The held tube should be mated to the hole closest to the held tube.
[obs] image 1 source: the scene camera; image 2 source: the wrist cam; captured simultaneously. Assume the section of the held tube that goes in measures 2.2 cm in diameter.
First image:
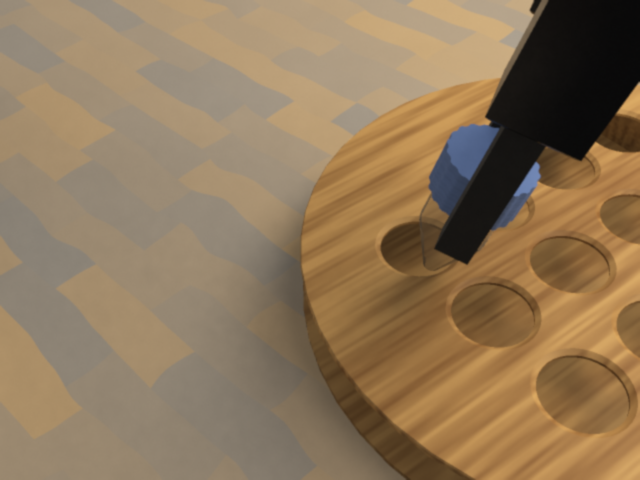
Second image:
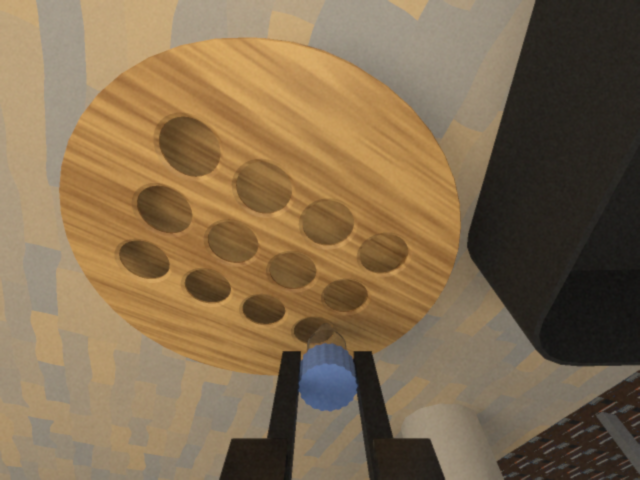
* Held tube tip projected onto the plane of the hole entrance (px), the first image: (430, 266)

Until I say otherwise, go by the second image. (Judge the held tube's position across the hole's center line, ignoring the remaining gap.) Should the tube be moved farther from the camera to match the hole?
Yes

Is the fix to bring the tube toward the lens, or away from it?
Away from the lens, 6 mm.
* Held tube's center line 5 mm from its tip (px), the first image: (436, 255)
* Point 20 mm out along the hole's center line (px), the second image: (313, 360)
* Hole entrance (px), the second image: (313, 332)
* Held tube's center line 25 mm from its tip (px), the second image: (326, 352)
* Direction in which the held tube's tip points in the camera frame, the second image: [0.00, -0.30, 0.95]
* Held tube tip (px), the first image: (430, 264)
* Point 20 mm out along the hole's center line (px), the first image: (422, 202)
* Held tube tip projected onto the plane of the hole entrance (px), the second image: (325, 325)
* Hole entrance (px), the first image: (418, 245)
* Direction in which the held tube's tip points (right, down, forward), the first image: [-0.23, 0.61, 0.76]
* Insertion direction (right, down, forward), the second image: [-0.01, -0.54, 0.84]
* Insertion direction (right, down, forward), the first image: [0.03, 0.70, 0.72]
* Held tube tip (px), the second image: (325, 326)

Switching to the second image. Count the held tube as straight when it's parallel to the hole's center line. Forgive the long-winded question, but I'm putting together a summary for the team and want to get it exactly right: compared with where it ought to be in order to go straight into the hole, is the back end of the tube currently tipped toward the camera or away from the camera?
Toward

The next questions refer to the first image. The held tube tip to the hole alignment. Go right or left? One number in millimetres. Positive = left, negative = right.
+5

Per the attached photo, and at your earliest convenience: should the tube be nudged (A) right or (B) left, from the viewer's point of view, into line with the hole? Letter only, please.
B
